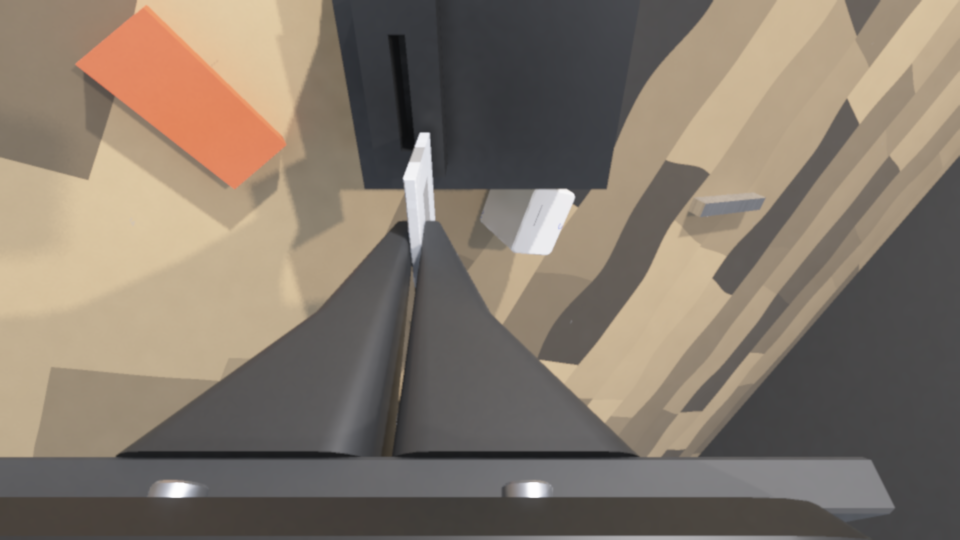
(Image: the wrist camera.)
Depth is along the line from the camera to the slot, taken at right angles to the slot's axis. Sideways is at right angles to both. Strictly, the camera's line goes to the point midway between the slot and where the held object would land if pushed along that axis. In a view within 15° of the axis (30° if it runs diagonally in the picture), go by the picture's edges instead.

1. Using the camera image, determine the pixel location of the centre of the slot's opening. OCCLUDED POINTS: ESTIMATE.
(402, 97)

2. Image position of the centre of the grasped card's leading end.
(428, 182)

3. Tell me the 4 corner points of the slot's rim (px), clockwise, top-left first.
(387, 34), (404, 34), (415, 151), (400, 151)

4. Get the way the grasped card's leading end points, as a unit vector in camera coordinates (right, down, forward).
[-0.04, -0.51, 0.86]

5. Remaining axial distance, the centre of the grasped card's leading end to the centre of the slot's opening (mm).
4.2 mm

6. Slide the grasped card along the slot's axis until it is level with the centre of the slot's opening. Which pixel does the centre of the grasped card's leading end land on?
(430, 175)

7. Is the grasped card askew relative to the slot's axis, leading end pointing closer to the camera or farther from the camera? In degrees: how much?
farther, 5.0°

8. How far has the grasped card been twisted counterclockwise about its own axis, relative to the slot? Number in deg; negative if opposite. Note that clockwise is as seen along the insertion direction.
0.0

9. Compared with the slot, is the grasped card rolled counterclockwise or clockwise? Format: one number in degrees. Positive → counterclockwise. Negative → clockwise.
0.0

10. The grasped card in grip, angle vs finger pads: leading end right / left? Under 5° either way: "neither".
neither

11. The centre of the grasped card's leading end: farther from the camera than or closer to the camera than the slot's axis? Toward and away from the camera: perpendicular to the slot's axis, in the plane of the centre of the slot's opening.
farther

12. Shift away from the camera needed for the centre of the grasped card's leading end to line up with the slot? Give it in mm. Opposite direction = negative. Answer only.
-15.3
